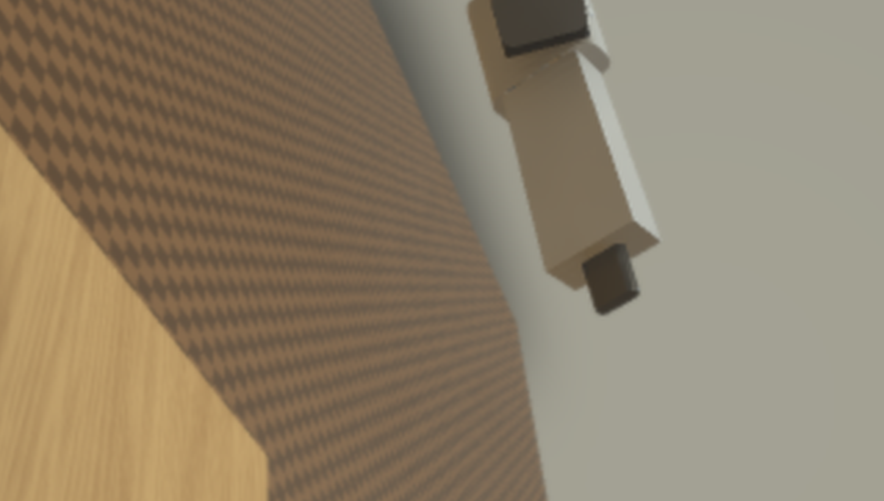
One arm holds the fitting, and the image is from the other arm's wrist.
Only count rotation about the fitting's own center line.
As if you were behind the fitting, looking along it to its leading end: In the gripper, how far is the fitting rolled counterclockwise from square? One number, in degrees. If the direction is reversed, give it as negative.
-26
